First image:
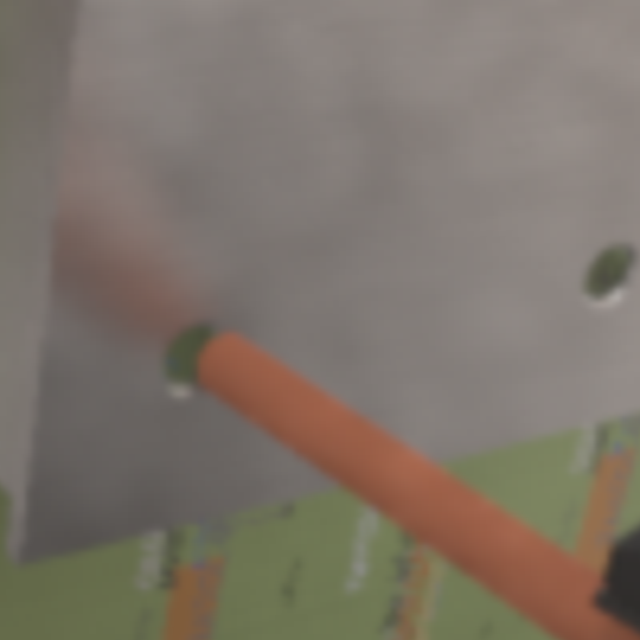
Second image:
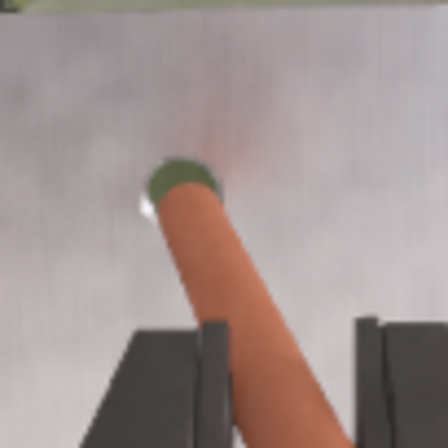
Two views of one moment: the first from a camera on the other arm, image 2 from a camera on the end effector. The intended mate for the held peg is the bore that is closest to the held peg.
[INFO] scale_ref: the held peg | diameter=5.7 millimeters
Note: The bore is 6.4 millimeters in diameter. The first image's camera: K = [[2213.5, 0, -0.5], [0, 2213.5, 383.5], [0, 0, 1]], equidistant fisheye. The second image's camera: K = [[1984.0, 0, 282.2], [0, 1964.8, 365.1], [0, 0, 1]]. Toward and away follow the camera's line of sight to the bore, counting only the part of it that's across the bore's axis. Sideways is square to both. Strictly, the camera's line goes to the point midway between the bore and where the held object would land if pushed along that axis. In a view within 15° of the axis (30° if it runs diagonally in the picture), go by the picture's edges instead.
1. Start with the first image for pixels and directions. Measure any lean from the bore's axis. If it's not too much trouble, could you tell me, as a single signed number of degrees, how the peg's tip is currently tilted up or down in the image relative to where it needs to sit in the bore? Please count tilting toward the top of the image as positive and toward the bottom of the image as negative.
-4.0°
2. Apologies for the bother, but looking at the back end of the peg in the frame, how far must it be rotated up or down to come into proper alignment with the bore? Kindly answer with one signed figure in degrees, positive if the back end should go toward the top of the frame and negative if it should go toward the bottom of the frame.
-4.0°
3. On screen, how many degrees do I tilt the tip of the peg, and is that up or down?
4.0°, up
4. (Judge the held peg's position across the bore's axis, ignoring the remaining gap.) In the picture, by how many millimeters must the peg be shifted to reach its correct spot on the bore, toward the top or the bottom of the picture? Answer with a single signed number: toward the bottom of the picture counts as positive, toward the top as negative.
+1.3 mm
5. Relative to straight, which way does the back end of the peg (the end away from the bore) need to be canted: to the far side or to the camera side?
Far side
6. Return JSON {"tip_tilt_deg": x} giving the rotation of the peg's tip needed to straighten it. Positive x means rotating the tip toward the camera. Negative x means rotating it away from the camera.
{"tip_tilt_deg": 7.3}
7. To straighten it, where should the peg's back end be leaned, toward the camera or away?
It should be leaned away from the camera.
